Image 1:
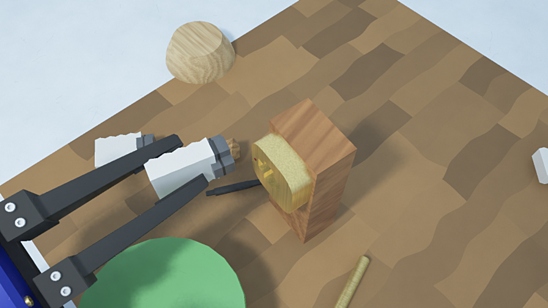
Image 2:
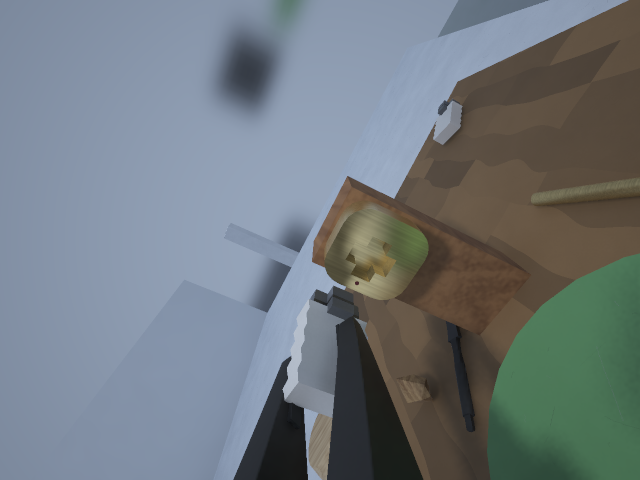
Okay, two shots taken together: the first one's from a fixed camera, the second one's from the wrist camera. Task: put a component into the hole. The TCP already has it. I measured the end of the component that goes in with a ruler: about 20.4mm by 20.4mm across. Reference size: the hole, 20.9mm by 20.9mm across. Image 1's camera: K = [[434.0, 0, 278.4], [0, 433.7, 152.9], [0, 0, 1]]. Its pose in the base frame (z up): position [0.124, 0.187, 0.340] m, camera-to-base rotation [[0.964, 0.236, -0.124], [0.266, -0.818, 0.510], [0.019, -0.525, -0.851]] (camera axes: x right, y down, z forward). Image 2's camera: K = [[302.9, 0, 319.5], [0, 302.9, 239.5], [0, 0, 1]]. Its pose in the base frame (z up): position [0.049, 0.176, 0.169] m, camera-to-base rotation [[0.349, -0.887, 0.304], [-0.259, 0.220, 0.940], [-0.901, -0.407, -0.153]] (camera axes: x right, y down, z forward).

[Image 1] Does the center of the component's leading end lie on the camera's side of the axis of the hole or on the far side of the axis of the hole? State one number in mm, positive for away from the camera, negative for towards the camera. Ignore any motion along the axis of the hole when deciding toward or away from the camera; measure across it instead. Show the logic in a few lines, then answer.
Image 1: leading end at (228, 152), hole at (268, 175)
Image 2: leading end at (332, 304), hole at (370, 260)
Let g be the gap along the axis, d the offset away from image 1's camera, and s the offset downward in image 1
s ≈ -23.1 mm
In image 1 it looks 12.4 mm out along the axis: 0.96 g + 0.28 d + 0.01 s = 12.4
In image 2 it looks 13.5 mm out along the axis: 0.46 g + 0.84 d - 0.27 s = 13.5
Solving: g = 12.7 mm, d = 1.7 mm
Answer: 1.7

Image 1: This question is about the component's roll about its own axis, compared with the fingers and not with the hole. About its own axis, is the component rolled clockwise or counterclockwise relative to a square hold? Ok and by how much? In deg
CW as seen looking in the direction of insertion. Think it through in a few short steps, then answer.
Across its leading end, its midline runs from (221, 139) to (235, 165)
Square in the fingers, that would run from (221, 136) to (235, 167)
So it's rolled about 26° counterclockwise
Answer: 26° counterclockwise

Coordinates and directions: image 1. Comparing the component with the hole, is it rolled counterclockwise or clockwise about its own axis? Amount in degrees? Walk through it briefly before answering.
Across its leading end, its midline runs from (221, 139) to (235, 165)
Matched to the hole, that would run from (221, 139) to (235, 165)
So it's rolled about 0°
Answer: 0°

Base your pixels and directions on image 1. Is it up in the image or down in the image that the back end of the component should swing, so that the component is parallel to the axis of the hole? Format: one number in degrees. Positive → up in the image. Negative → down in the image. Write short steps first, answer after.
Leading end at (228, 152)
30 mm back along its center line: (177, 172)
If it were straight, that would be at (181, 179)
The difference has a component of 7.9 px up in the image
At about 1.85 px/mm, that's 7.9 / 1.85 = 4.3 mm
Its back end leans asin(4.3 / 30) = 8° that way, so its leading end points down in the image
Answer: -8

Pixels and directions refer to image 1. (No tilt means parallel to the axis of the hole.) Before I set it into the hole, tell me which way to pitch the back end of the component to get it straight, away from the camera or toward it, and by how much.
Toward the camera by 5°

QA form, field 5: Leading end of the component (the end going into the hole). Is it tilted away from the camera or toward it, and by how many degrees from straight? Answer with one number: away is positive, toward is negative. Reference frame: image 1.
-5°

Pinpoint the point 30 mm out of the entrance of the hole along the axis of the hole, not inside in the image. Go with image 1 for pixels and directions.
(224, 203)

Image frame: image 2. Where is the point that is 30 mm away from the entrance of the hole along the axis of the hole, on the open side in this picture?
(382, 296)

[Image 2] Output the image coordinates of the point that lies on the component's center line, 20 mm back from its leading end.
(330, 341)

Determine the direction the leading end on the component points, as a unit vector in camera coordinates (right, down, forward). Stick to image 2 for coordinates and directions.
[0.08, -0.52, 0.85]

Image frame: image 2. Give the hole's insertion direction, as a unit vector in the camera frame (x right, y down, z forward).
[0.01, -0.38, 0.92]

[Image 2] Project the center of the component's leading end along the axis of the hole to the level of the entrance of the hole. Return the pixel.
(331, 288)

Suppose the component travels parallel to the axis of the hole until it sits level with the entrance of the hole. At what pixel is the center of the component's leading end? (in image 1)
(247, 141)

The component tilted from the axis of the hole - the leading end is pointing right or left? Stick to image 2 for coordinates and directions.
right
